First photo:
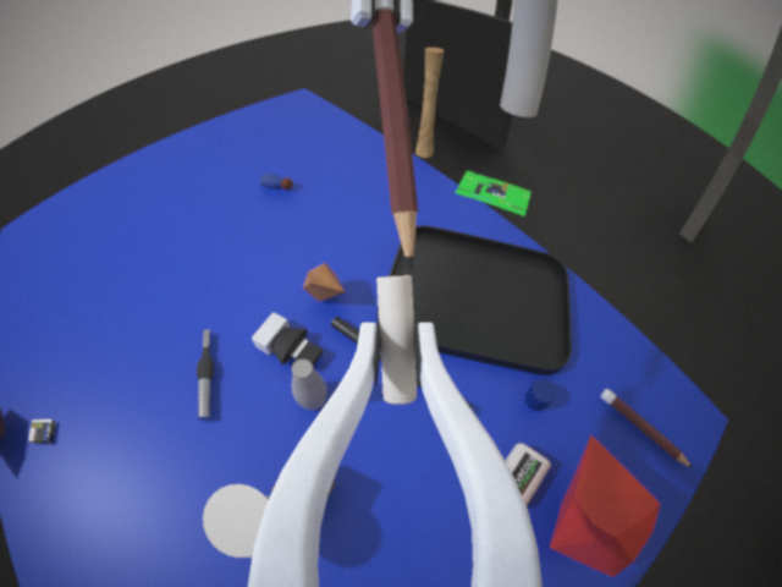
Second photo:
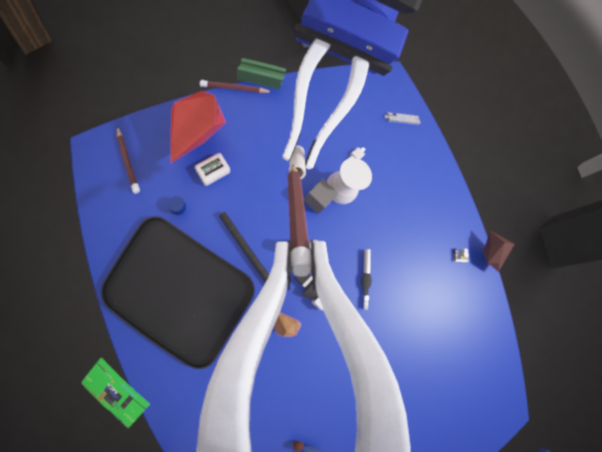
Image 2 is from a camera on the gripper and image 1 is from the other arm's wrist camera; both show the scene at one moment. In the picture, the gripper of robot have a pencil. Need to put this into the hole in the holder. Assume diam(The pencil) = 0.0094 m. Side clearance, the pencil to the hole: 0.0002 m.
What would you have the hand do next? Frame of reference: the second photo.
Tilt the pencil's tail end 3° to the left, pivoting on its leading end. Shift the pencil 3.3 mm to the right and 7.3 mm away from the viewer. Then guide it straight in.
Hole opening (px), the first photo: (394, 276)
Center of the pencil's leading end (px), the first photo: (410, 270)
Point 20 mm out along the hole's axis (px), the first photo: (391, 220)
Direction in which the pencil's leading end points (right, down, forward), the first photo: [0.09, 0.99, 0.06]
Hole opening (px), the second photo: (297, 172)
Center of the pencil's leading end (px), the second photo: (293, 165)
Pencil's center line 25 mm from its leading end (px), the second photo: (294, 179)
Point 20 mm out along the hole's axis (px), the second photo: (297, 184)
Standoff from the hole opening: 1.9 mm
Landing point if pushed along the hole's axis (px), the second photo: (293, 164)
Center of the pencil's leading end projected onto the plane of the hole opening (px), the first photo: (410, 276)
